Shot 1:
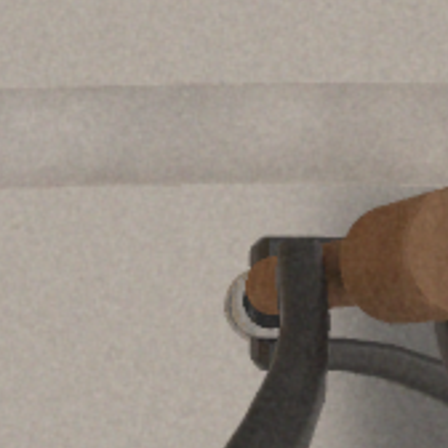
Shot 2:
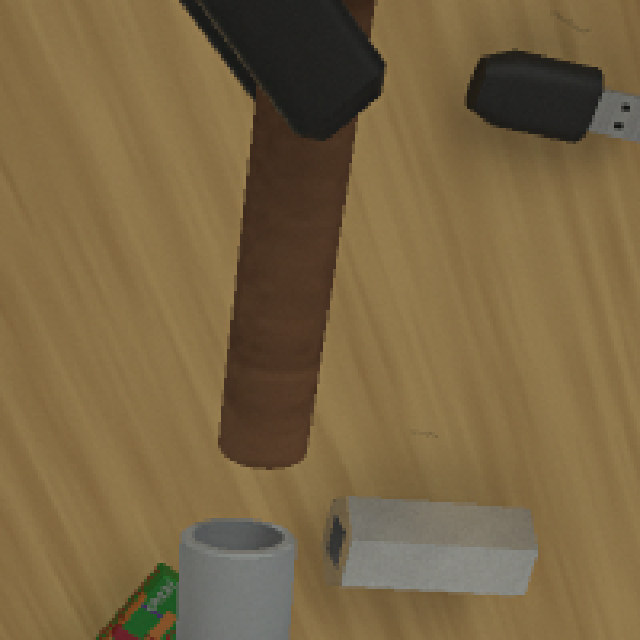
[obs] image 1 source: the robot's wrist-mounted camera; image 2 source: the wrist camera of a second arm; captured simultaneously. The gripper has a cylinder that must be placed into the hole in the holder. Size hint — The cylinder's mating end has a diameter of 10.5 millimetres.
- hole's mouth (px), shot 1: (271, 300)
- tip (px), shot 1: (273, 286)
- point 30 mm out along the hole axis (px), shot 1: (279, 295)
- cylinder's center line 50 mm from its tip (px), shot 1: (381, 266)
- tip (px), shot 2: (262, 445)
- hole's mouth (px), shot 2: (238, 535)
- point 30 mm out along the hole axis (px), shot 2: (252, 283)
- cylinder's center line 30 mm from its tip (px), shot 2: (294, 201)
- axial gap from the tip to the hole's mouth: 11.1 mm
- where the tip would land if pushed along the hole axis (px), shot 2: (256, 534)
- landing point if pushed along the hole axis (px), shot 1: (270, 288)

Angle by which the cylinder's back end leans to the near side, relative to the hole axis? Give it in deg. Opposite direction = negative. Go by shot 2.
15

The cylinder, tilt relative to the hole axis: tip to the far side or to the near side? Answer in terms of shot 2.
far side

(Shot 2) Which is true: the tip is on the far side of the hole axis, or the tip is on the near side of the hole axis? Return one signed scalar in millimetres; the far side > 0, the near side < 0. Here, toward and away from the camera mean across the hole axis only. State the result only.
0.5
